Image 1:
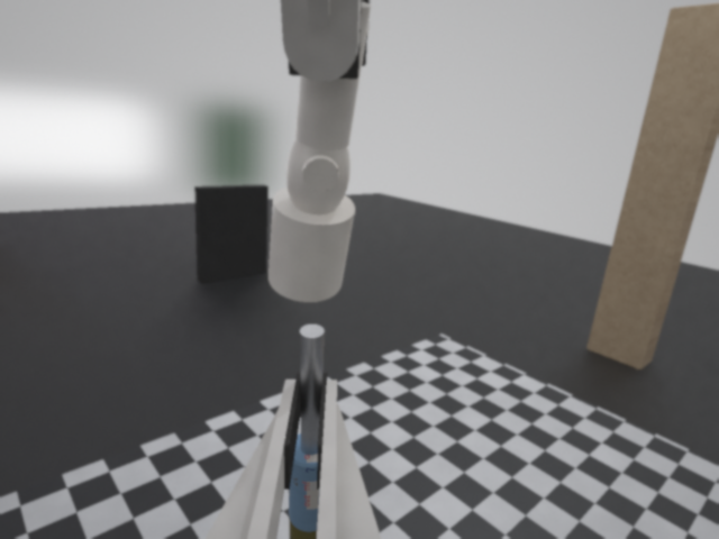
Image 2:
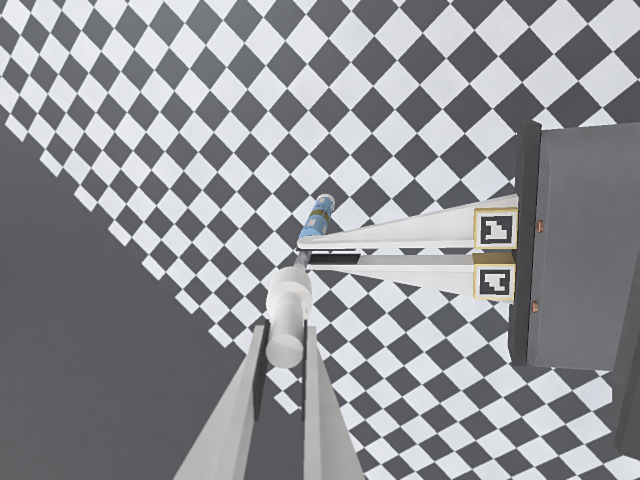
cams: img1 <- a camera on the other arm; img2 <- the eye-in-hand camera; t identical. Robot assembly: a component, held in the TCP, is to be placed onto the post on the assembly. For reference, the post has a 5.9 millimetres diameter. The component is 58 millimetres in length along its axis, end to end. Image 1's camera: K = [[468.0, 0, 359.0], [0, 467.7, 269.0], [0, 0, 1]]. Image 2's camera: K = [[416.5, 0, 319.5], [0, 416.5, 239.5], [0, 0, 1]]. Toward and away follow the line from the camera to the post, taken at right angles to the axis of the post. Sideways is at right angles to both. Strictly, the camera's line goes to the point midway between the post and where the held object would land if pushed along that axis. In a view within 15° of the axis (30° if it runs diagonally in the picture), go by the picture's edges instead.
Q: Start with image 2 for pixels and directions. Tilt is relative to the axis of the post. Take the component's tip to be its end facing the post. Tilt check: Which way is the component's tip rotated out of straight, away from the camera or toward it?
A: The tip is rotated 10° away from the camera.
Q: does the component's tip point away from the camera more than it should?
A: yes
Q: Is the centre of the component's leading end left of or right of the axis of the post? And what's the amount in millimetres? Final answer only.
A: 0.5 mm left
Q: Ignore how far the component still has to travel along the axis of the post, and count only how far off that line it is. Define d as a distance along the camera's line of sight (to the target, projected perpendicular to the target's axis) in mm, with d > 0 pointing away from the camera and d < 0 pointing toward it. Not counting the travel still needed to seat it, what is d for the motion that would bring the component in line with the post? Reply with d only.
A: -2.2
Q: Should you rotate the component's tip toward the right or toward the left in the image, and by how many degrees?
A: Toward the right, 5°
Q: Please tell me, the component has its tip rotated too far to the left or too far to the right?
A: Too far to the left.
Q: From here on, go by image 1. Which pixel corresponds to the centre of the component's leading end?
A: [305, 279]
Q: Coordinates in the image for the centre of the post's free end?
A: [312, 330]
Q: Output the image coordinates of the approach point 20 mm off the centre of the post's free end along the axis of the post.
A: [312, 257]
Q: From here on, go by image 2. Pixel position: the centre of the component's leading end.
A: [291, 286]
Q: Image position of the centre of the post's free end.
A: [299, 269]
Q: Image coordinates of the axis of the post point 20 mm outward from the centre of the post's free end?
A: [291, 288]
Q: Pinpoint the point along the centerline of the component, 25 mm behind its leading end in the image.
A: [288, 308]
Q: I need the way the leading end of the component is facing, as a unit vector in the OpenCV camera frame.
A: [-0.04, -0.21, 0.98]
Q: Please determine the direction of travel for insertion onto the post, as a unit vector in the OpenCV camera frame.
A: [0.11, -0.33, 0.94]
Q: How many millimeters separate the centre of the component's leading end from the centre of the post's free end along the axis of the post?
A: 13.5 mm
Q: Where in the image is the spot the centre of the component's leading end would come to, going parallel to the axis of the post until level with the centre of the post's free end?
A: [296, 273]
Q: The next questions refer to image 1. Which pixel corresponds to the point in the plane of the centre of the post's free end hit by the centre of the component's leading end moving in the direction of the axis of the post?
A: [305, 327]
